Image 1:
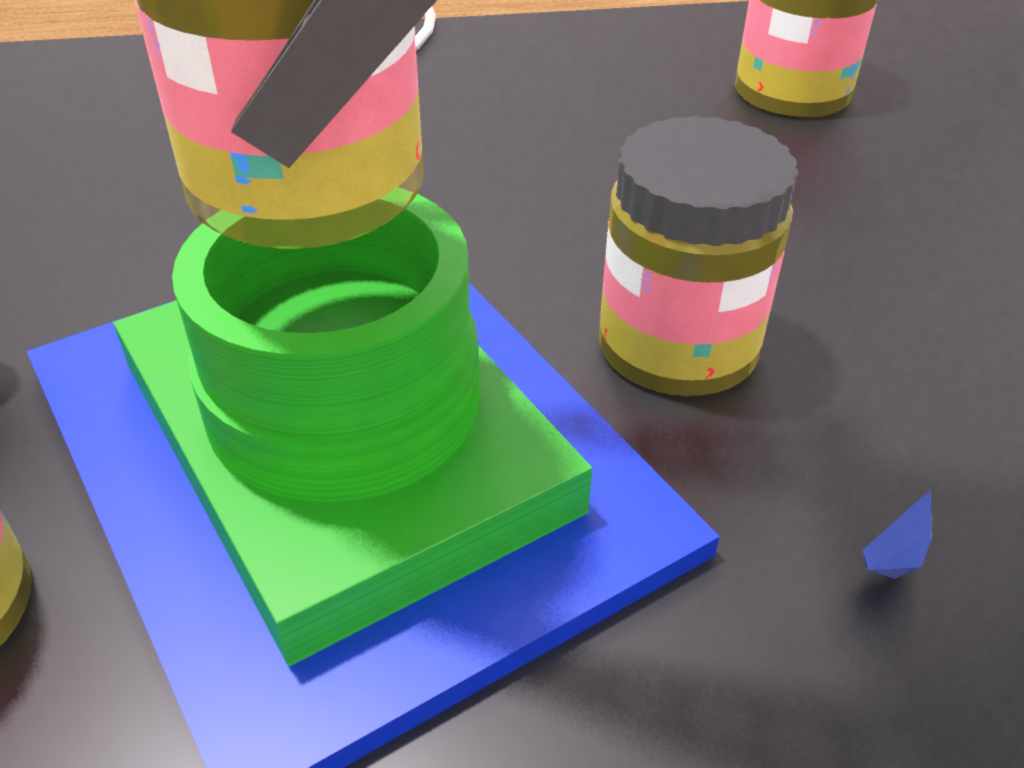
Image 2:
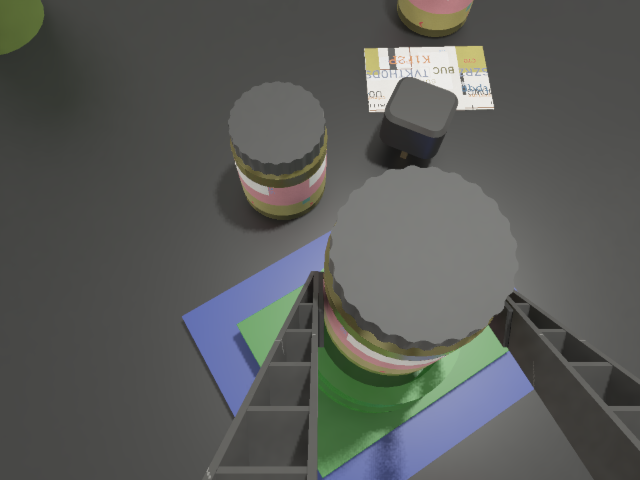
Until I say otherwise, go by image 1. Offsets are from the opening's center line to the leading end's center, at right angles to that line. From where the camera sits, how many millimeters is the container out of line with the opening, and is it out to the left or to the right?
1 mm, to the left
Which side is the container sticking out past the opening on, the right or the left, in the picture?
left
